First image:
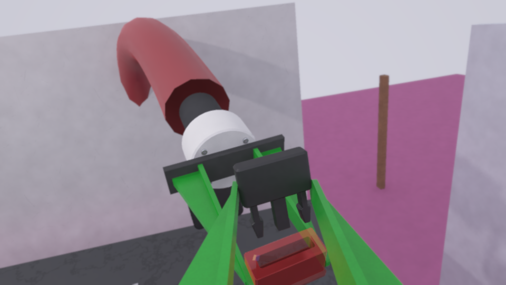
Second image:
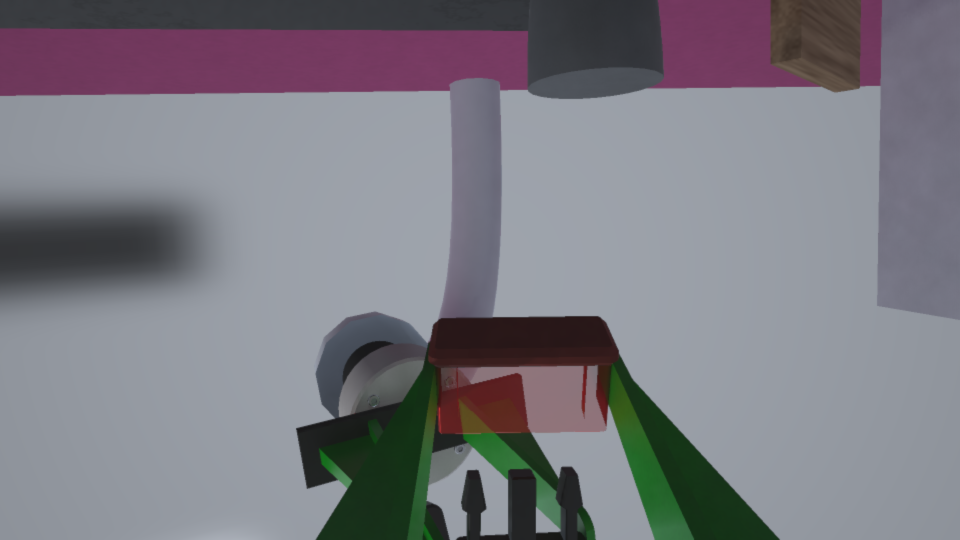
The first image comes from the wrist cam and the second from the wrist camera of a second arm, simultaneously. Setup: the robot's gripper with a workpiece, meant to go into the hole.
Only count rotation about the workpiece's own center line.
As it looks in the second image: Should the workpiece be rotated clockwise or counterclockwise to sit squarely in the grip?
Counterclockwise

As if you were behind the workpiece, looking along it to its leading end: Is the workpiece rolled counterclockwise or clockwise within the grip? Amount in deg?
14° counterclockwise

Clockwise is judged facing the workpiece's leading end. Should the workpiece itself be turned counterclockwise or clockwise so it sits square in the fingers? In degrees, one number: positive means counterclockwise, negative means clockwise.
14

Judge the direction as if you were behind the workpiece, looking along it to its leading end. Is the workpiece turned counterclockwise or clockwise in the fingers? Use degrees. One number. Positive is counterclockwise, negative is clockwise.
14
